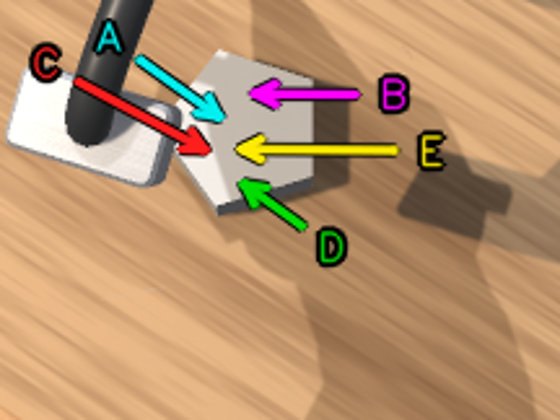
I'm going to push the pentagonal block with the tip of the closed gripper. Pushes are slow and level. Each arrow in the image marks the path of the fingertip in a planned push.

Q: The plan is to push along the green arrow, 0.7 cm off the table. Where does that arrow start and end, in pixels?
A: From (302, 226) to (244, 184)

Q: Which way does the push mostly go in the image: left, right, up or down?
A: left

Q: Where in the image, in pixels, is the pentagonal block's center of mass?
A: (244, 133)

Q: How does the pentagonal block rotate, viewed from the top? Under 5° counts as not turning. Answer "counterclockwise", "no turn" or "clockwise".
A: clockwise
